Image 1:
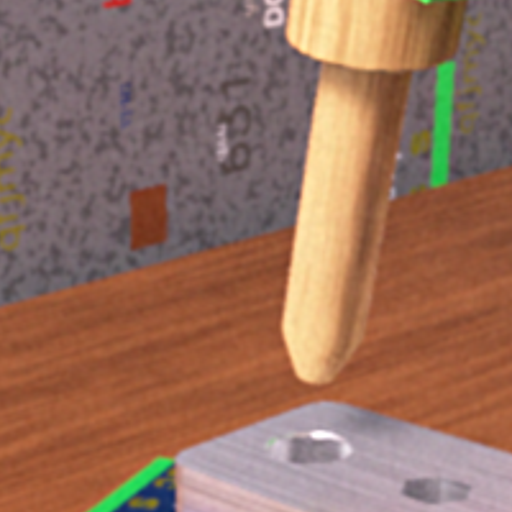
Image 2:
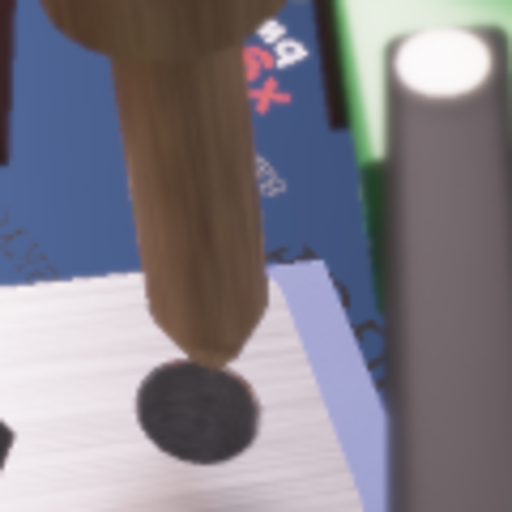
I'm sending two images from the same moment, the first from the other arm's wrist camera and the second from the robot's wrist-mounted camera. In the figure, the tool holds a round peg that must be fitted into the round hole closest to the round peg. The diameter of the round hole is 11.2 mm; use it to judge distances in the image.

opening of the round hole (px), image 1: (308, 447)
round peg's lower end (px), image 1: (315, 373)
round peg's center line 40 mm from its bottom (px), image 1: (365, 78)
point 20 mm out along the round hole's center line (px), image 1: (312, 305)
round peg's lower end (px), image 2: (214, 344)
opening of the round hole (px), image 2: (198, 409)
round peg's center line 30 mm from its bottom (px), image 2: (183, 105)
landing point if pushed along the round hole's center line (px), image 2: (199, 417)
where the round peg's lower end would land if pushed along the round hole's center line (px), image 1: (313, 446)

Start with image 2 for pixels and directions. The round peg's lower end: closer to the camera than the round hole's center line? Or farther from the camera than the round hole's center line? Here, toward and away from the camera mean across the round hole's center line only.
closer

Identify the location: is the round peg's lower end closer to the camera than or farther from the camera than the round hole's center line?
closer

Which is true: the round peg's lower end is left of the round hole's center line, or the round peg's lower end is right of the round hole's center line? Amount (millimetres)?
right, 0.2 mm

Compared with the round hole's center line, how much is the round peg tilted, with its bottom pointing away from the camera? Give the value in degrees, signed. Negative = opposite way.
3

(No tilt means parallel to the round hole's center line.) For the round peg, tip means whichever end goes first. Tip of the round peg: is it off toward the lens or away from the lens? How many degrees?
Away from the lens, 3°
